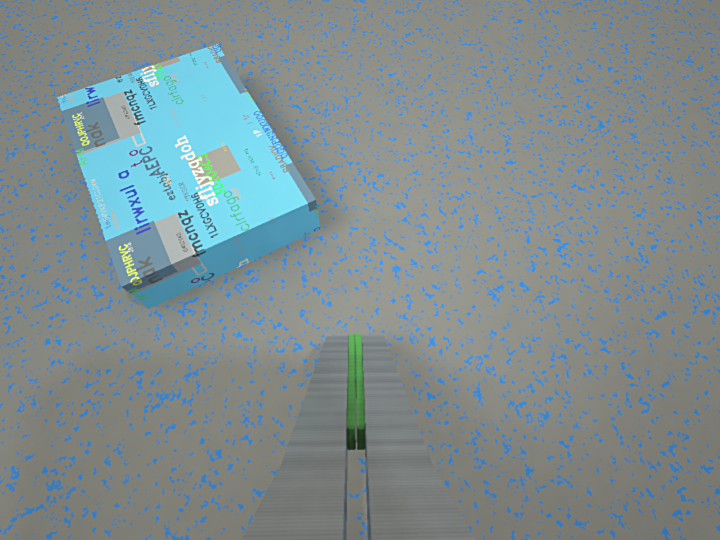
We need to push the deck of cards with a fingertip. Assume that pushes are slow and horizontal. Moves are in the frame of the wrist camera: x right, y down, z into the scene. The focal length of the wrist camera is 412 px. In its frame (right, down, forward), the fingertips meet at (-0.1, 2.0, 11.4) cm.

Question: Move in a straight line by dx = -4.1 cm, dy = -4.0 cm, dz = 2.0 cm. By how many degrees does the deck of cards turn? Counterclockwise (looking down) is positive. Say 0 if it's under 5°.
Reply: 0

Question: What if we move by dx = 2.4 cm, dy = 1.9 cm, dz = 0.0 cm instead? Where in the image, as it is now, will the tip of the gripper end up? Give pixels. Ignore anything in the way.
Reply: (443, 410)

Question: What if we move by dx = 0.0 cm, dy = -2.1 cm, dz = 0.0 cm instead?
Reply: (355, 267)
